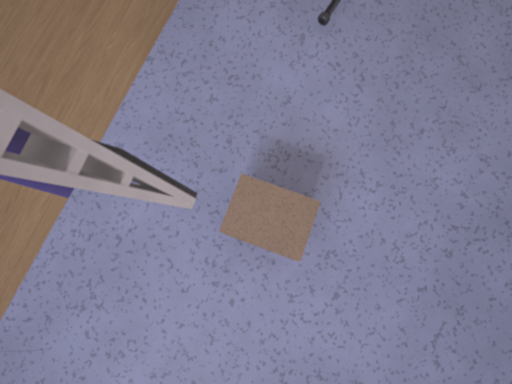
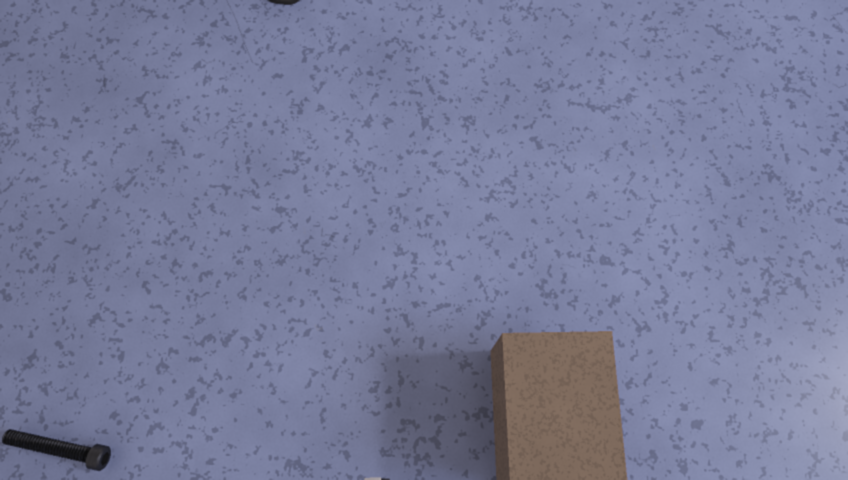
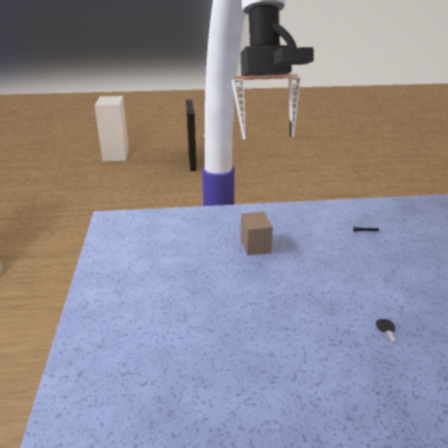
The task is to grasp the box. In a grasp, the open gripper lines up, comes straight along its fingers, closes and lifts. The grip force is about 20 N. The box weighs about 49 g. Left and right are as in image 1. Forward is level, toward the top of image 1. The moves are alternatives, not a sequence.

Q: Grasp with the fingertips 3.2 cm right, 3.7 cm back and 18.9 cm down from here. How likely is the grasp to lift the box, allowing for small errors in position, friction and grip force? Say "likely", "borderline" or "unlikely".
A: likely

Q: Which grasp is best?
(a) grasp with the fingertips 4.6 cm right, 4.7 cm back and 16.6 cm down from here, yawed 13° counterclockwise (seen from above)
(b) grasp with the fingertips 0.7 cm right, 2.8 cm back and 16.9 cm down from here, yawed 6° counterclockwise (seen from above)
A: (b)

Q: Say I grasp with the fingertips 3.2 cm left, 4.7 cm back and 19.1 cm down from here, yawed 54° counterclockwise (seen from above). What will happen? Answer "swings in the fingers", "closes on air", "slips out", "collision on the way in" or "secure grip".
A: closes on air

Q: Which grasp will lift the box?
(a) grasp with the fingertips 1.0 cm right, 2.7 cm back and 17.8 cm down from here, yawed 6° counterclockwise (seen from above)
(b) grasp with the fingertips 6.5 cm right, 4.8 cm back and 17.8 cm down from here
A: (a)

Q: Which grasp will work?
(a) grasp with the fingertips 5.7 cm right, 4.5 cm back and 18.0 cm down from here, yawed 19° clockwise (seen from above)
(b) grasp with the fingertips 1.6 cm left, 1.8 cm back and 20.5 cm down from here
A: (b)

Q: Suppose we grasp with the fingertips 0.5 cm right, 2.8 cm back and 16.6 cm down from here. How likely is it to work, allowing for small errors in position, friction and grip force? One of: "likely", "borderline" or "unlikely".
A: likely

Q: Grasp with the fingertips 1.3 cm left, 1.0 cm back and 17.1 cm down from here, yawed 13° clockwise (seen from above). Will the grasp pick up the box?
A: No

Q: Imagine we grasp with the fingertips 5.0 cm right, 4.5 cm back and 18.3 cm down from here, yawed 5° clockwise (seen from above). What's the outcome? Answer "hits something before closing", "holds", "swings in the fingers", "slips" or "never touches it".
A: holds

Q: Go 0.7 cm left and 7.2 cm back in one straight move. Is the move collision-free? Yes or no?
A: Yes
